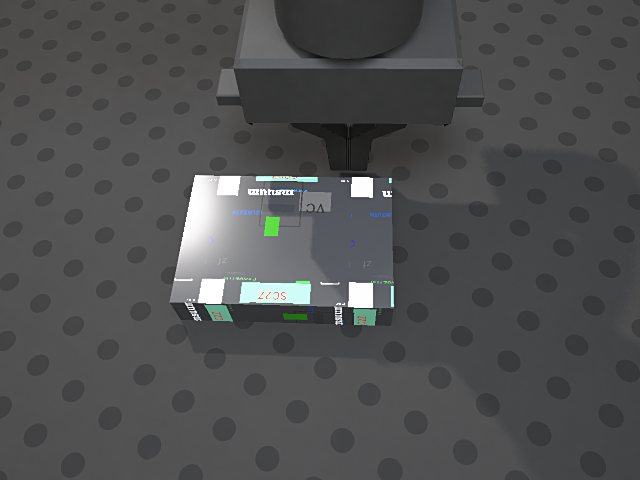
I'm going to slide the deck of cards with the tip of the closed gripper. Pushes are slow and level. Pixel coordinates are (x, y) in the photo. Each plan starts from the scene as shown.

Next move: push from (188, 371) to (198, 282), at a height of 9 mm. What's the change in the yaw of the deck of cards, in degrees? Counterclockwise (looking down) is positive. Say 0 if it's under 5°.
-15

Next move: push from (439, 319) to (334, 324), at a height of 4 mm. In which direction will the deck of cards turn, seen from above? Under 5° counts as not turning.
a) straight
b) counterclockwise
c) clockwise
c

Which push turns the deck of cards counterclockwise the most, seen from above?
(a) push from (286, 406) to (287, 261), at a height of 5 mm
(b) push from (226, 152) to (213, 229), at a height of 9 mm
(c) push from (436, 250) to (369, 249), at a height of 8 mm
(b)

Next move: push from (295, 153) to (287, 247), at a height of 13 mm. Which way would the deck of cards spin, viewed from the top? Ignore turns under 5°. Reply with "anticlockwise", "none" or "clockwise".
none

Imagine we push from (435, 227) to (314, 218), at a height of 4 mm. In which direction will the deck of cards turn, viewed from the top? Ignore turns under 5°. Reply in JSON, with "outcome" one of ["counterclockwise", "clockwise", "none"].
{"outcome": "counterclockwise"}

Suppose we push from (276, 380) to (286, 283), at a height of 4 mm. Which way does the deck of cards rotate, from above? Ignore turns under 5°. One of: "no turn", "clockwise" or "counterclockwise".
no turn

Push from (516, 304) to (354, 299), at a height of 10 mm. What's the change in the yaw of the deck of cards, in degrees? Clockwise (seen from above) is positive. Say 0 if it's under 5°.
12

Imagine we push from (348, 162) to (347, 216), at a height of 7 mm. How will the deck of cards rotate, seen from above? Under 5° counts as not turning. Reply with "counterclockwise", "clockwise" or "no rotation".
clockwise

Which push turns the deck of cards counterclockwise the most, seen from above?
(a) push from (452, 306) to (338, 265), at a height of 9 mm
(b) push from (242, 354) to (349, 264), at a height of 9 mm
(b)
